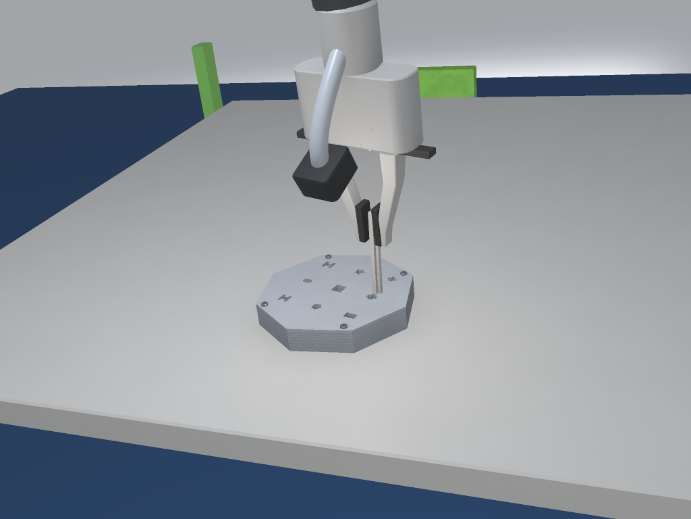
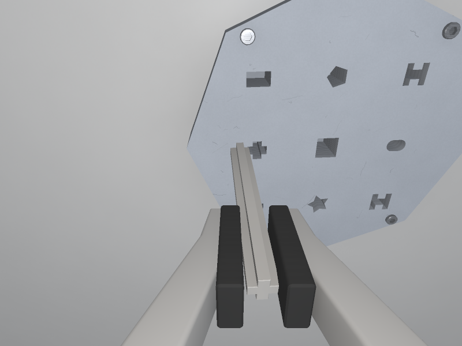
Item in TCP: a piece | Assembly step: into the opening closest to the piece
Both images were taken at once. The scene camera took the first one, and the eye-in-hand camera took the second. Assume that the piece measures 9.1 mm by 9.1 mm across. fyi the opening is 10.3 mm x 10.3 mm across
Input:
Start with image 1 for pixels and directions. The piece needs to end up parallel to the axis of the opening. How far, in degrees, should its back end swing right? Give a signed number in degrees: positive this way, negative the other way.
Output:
-2
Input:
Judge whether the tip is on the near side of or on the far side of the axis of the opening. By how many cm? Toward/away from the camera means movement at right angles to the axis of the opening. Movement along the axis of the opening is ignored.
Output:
Near side, 1.0 cm
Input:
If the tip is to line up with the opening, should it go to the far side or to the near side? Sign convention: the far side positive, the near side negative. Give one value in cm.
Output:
1.0
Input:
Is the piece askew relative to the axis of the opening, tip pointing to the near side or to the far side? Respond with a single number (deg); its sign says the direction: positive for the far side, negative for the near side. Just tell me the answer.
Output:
-5
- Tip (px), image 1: (377, 292)
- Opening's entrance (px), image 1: (372, 296)
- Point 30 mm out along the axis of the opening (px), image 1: (369, 268)
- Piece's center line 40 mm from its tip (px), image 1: (375, 251)
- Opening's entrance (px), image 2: (257, 150)
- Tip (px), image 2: (239, 150)
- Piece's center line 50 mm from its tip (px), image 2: (251, 221)
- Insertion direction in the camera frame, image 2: [-0.03, -0.49, 0.87]
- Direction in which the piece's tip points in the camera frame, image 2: [-0.06, -0.57, 0.82]
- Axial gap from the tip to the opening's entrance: 1.0 cm
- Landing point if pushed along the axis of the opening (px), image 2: (238, 142)
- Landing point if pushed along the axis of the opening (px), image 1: (378, 301)
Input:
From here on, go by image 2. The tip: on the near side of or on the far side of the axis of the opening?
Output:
Near side
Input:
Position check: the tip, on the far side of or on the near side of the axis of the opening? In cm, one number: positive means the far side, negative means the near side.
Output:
-0.7
